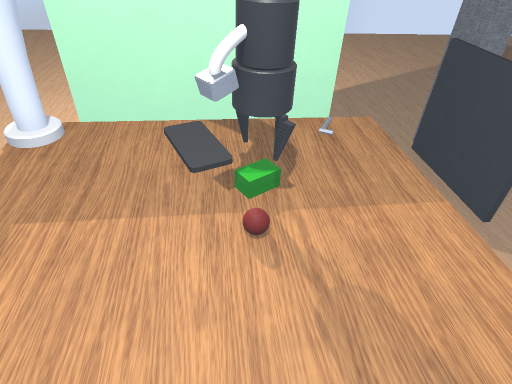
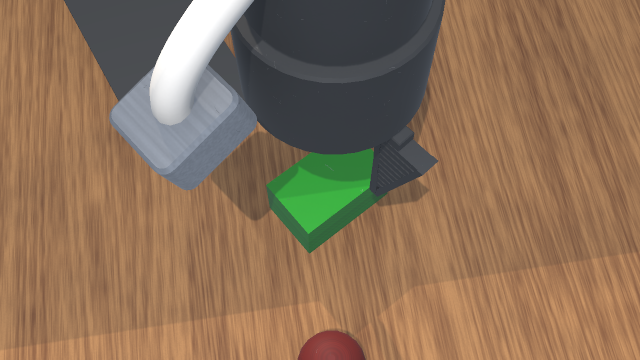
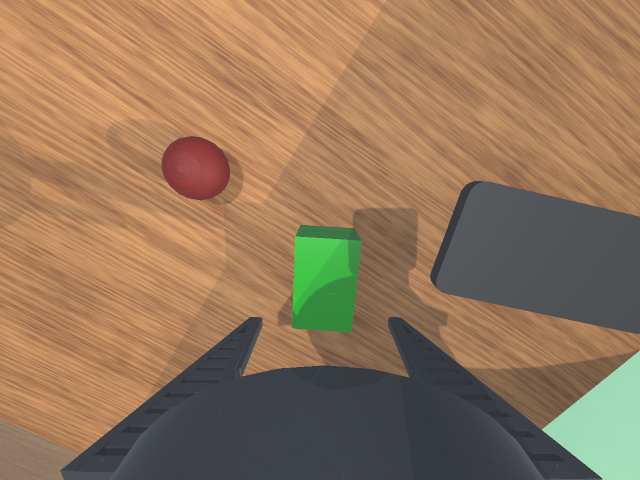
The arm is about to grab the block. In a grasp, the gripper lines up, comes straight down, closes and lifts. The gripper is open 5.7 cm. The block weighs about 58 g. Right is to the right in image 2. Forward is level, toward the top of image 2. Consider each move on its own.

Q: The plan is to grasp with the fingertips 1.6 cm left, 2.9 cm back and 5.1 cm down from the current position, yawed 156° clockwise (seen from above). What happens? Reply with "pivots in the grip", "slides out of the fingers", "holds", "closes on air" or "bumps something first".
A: slides out of the fingers

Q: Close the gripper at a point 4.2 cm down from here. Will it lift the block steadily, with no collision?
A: Yes.

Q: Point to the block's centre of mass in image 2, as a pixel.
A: (329, 189)

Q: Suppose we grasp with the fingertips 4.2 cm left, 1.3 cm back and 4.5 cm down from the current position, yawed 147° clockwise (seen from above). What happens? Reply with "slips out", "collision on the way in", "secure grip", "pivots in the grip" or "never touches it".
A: collision on the way in

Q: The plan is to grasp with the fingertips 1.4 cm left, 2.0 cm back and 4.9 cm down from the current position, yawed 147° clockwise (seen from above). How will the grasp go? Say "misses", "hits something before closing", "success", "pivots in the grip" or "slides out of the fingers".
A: slides out of the fingers

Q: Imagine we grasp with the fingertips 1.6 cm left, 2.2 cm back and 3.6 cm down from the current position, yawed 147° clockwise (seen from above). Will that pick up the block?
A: No

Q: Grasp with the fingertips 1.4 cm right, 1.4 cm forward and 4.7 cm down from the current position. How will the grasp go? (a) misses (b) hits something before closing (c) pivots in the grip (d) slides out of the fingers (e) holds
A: e

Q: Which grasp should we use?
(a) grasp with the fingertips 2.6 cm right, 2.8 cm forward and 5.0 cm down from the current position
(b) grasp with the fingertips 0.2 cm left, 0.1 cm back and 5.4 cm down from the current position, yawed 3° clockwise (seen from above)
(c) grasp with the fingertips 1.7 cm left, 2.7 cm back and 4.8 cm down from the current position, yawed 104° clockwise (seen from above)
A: (b)

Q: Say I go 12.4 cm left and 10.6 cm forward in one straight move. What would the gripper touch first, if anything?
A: Nothing

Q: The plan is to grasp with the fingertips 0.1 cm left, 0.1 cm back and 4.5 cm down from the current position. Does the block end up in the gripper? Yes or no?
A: Yes
